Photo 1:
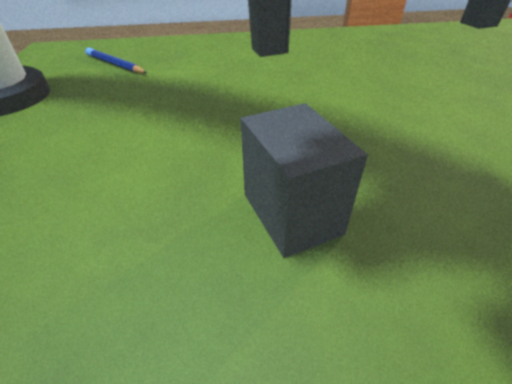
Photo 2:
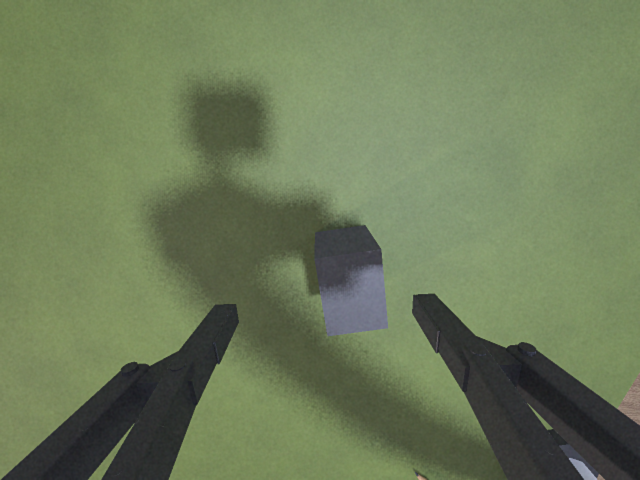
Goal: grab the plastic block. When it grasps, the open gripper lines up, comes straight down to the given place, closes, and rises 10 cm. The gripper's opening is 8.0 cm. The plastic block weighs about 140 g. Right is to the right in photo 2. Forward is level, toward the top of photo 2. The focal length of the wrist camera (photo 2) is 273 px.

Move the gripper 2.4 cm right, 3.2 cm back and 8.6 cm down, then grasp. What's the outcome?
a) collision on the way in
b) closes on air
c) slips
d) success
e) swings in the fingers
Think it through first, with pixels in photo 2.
Open fingertips: (301, 286) and (401, 281)
Their height above the table: 2.6 cm
Way in: clear.
The fingers overlap it by 3.4 cm from their tips.
Width at the pads: 4.3 cm
Once gripped, the pads press on it about 5° from head-on.
Weight: about 140 g
Center of mass: (348, 275), 0.9 cm horizontally from the middle of where it's gripped
The pads can hold that.
Answer: d

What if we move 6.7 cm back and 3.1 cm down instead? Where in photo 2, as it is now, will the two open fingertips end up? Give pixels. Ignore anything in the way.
(260, 377) and (385, 371)

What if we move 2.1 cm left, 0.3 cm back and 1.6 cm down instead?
(206, 300) and (360, 292)
